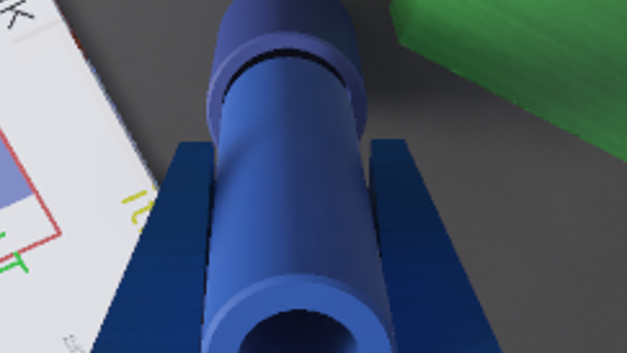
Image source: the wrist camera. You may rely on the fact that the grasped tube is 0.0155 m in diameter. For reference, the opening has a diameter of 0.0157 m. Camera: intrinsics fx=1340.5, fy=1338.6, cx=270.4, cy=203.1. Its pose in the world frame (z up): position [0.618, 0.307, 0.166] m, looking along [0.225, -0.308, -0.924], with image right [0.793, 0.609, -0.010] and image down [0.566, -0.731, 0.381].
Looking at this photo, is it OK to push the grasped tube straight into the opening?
Yes. It's lined up and straight, so push it straight in.
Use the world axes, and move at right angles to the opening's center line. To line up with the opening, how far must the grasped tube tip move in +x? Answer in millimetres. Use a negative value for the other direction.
0
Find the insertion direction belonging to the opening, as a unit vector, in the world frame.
[0.00, 0.00, -1.00]
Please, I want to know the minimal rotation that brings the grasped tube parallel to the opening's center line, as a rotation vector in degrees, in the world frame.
[0, -1, 0]
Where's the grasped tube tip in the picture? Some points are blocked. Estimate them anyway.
(287, 120)
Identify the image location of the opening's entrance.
(286, 111)
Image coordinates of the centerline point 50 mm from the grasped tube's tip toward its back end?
(297, 322)
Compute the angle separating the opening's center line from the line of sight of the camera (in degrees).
18°
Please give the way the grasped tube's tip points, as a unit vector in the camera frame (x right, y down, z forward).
[-0.01, -0.39, 0.92]
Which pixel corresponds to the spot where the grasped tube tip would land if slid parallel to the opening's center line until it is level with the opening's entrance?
(287, 111)
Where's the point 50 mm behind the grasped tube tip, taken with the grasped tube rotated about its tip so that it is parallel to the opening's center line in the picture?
(288, 316)
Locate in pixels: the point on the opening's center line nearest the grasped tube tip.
(286, 120)
